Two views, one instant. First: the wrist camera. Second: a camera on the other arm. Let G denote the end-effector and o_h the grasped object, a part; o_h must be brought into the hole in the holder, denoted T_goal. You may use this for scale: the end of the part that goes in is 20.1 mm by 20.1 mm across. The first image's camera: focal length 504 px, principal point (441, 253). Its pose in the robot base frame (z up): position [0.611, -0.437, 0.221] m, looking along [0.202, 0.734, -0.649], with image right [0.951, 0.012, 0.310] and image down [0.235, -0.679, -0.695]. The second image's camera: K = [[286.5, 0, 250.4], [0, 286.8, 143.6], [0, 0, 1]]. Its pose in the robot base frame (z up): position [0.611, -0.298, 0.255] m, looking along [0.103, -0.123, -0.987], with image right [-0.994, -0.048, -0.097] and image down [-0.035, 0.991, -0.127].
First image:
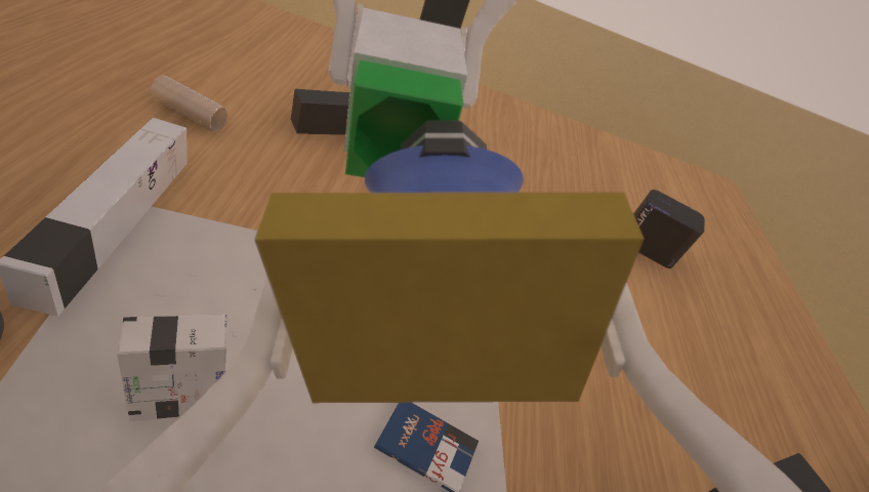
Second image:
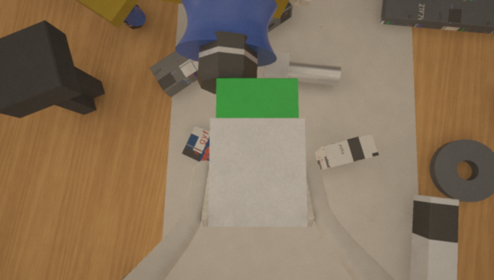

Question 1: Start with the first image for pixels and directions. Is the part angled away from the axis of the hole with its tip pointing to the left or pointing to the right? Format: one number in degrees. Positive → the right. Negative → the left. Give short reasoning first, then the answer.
Tip at (443, 151)
50 mm back along its center line: (447, 313)
If it were straight, that would be at (453, 309)
The difference has a component of 6.5 px to the left
At about 5.72 px/mm, that's 6.5 / 5.72 = 1.1 mm
Its rear end leans asin(1.1 / 50) = 1° that way, so its tip points to the right
Answer: 1
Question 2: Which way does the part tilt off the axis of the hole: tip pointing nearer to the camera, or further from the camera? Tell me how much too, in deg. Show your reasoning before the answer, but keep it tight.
Tip at (443, 151)
50 mm back along its center line: (447, 313)
If it were straight, that would be at (453, 309)
The difference has a component of 4.4 px further from the camera
At about 3.68 px/mm, that's 4.4 / 3.68 = 1.2 mm
Its rear end leans asin(1.2 / 50) = 1° that way, so its tip points nearer to the camera
Answer: nearer, 1°
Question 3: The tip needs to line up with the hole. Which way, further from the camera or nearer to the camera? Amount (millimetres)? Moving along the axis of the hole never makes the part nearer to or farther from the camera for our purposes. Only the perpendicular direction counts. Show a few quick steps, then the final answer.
The first image: tip at (443, 151), hole at (401, 141)
The second image: tip at (226, 87), hole at (256, 90)
Let g be the gap along the axis, d the offset away from the first image's camera, and s the offset to the right in the first image
s ≈ 10.3 mm
In the first image it looks 1.7 mm out along the axis: 0.52 g + 0.85 d - 0.07 s = 1.7
In the second image it looks 1.2 mm out along the axis: 0.95 g - 0.3 d + 0.07 s = 1.2
Solving: g = 1.2 mm, d = 2.1 mm
Answer: nearer, 2.1 mm
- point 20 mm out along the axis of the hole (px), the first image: (398, 191)
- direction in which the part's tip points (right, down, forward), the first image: [-0.01, -0.71, 0.71]
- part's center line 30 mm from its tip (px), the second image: (229, 9)
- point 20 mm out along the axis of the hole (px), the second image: (256, 36)
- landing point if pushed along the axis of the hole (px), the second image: (226, 90)
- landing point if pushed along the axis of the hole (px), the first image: (443, 149)
